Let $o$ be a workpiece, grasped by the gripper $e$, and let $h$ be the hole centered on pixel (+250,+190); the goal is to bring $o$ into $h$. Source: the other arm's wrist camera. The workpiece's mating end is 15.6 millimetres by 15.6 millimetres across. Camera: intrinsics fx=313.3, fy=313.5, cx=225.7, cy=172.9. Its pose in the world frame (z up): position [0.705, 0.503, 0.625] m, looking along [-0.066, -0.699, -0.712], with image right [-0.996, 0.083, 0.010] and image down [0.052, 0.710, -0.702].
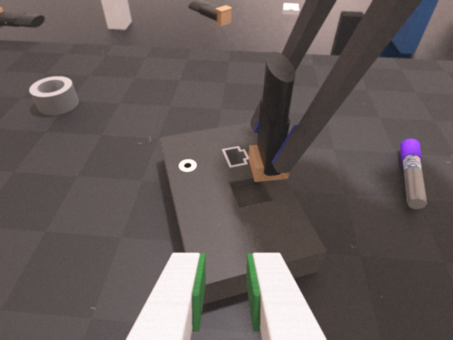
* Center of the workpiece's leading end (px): (267, 169)
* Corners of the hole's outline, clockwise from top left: (229, 182), (260, 175), (272, 199), (239, 207)
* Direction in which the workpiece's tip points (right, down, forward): [0.01, 0.70, 0.71]
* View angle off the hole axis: 42°

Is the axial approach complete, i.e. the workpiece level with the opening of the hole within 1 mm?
No
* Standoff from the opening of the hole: 7.2 mm
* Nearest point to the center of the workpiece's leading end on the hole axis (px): (251, 180)
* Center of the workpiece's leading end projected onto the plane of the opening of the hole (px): (266, 179)

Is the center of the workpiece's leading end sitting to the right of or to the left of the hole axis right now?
Right

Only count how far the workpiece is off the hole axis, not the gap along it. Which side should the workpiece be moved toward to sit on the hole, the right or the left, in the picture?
left

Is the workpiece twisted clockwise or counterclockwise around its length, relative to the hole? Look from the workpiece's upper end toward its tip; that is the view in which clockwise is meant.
Clockwise

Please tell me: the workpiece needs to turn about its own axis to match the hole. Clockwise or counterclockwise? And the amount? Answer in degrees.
9° counterclockwise

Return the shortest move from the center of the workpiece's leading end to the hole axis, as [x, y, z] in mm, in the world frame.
[8.8, 6.8, 0.0]

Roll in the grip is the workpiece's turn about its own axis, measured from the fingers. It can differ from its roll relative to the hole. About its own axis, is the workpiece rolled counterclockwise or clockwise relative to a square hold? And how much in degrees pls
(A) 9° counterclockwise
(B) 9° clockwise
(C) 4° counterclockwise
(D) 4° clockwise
B

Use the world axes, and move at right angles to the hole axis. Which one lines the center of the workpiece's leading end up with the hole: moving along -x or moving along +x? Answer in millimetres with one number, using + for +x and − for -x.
8.8

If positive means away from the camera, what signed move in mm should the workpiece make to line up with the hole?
-8.7 mm

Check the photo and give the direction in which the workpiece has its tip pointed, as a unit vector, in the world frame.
[-0.02, 0.00, -1.00]

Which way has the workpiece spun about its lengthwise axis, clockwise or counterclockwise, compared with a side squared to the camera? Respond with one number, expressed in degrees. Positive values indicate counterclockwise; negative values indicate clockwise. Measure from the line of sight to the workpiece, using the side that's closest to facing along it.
17
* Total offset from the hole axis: 11.1 mm
